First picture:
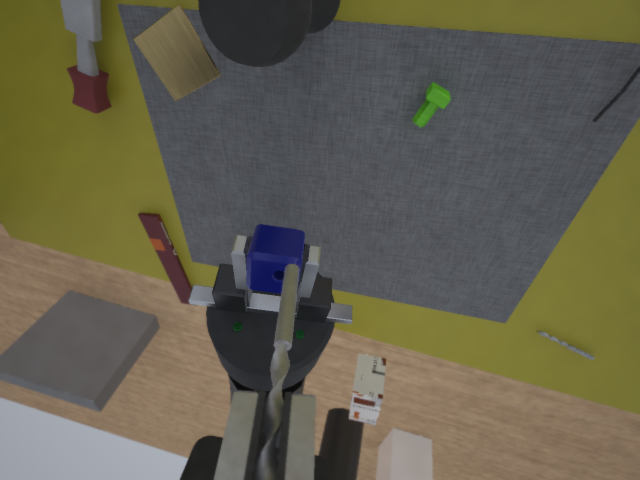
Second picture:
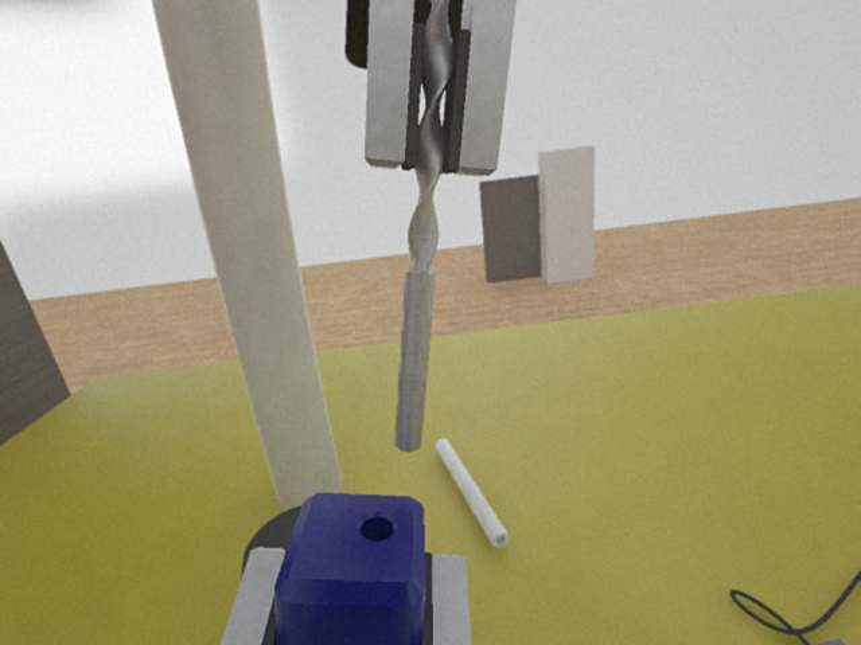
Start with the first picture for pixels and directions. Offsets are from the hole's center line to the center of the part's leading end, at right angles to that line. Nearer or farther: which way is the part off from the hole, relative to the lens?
Nearer
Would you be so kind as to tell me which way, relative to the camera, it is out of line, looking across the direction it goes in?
Toward the camera
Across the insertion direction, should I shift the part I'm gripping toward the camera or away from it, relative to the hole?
I should shift it away from the camera.
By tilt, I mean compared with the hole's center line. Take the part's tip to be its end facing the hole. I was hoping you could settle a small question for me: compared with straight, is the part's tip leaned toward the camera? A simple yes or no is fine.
No
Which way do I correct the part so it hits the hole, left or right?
left
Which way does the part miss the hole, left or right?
right
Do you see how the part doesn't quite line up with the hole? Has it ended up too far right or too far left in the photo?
It's ended up too far right.
